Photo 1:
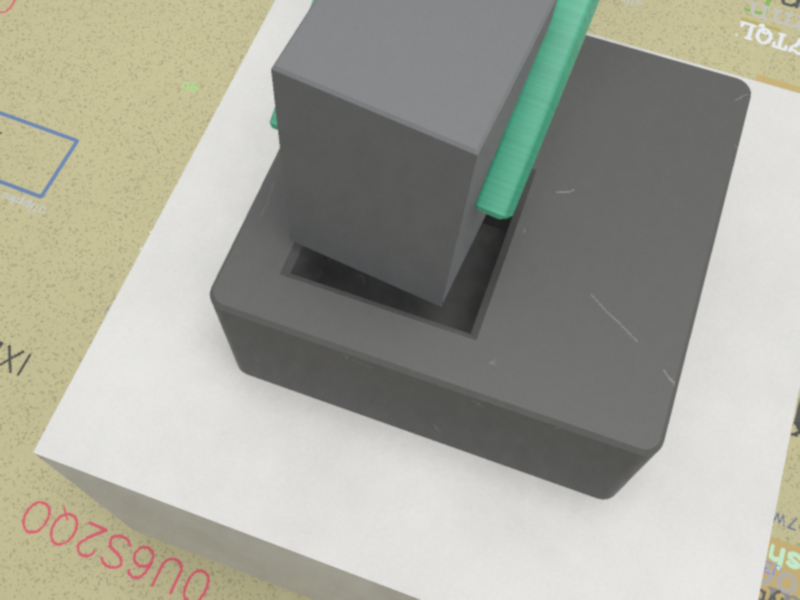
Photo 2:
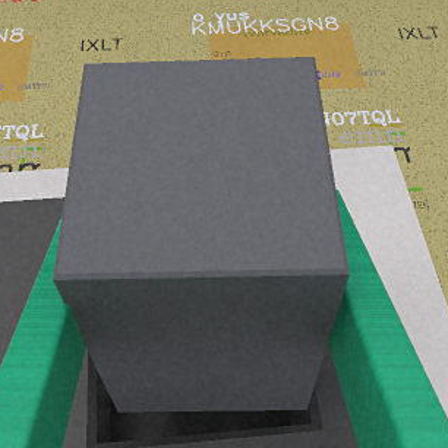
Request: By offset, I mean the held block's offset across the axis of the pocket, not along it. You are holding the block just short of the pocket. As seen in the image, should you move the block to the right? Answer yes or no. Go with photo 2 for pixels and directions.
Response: No

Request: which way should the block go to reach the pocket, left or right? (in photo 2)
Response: left

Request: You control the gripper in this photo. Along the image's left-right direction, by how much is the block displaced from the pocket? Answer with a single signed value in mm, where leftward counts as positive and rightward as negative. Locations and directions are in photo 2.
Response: -4 mm

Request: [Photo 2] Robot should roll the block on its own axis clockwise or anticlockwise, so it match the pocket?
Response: anticlockwise

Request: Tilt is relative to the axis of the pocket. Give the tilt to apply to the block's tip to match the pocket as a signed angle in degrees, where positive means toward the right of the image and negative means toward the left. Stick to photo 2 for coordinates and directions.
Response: -3°
